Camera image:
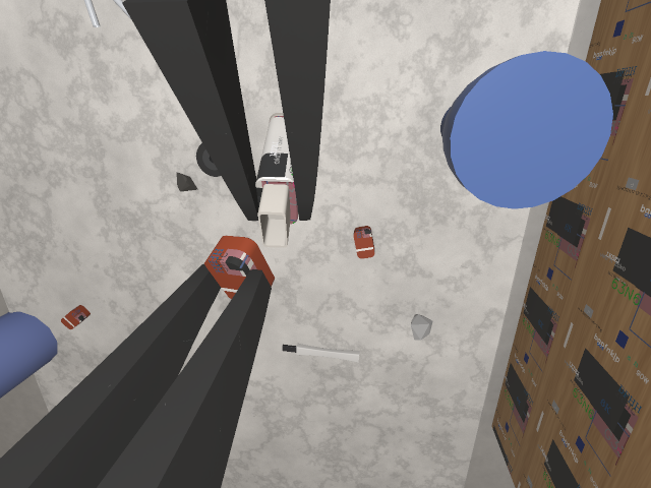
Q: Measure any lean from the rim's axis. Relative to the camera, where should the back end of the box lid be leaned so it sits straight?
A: Toward the camera

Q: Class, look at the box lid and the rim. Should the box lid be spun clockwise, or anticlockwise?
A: clockwise

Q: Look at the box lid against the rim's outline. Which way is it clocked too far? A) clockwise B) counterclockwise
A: B

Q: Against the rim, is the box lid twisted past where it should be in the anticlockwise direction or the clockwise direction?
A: anticlockwise

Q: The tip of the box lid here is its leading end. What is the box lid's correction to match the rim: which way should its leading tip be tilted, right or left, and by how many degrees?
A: Left, 16 degrees

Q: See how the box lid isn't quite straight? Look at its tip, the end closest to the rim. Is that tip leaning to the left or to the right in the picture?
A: Right

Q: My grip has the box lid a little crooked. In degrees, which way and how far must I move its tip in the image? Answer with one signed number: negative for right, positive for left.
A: 16°

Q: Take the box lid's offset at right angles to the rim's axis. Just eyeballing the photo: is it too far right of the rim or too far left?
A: It's too far left.

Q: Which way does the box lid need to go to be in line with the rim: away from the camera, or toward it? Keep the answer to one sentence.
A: It needs to go toward the camera.
